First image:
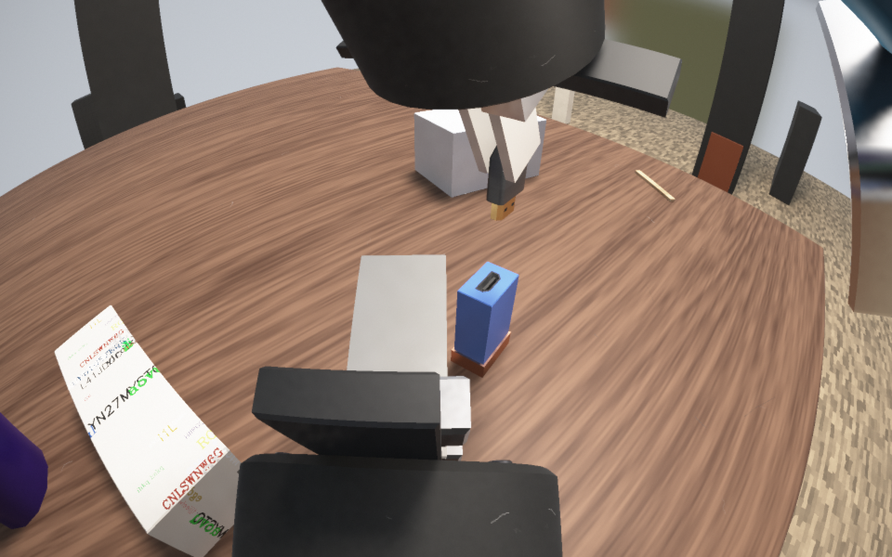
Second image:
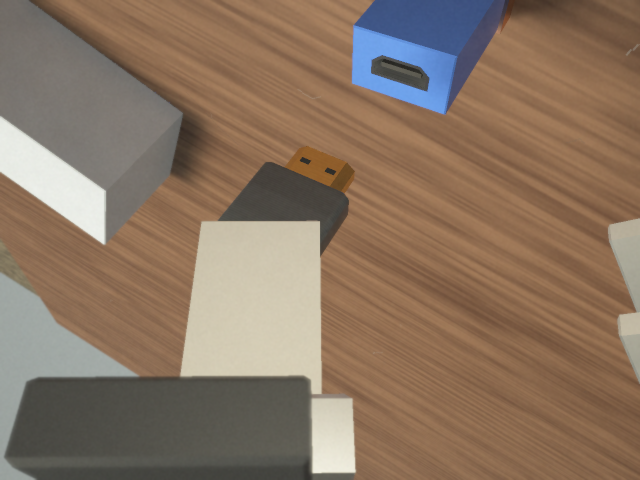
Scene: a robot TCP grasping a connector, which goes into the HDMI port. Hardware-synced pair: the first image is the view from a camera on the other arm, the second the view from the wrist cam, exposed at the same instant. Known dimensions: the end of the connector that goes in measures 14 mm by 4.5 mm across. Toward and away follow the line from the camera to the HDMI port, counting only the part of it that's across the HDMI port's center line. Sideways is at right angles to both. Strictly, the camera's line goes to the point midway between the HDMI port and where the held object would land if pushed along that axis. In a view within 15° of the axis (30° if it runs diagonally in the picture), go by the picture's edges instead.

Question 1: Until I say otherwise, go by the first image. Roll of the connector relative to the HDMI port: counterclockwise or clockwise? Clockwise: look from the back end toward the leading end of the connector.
clockwise
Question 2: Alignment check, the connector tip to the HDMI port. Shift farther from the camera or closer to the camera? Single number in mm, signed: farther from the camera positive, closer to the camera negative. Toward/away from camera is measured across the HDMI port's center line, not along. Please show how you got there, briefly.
The first image: leading end at (503, 213), HDMI port at (489, 282)
The second image: leading end at (327, 160), HDMI port at (399, 71)
Let g be the gap along the axis, d the offset away from the first image's camera, and s the offset to the right in the first image
s ≈ 2.6 mm
In the first image it looks 28.9 mm out along the axis: 0.77 g + 0.64 d - 0.01 s = 28.9
In the second image it looks -1.6 mm across the axis (right is positive): -0.66 d - 0.75 s = -1.6
Solving: g = 38.0 mm, d = -0.5 mm
Answer: +0.5
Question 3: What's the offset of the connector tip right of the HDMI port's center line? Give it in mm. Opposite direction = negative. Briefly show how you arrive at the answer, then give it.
Leading end at (503, 213), HDMI port at (489, 282)
Gap along the axis ≈ 38.3 mm
Pushed straight in, it lands at (494, 283)
Its miss has a component of 5.4 px right
Scale that way ≈ 2.1 px/mm
Offset = 5.4 / 2.1 = 2.6 mm
Answer: +2.6
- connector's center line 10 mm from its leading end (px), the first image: (505, 192)
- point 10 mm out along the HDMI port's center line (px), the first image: (491, 265)
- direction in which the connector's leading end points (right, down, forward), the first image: [-0.02, 0.77, 0.64]
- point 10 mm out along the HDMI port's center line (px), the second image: (383, 94)
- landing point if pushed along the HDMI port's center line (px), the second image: (398, 62)
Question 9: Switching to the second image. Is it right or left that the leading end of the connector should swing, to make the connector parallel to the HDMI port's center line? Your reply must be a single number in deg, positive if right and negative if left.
0
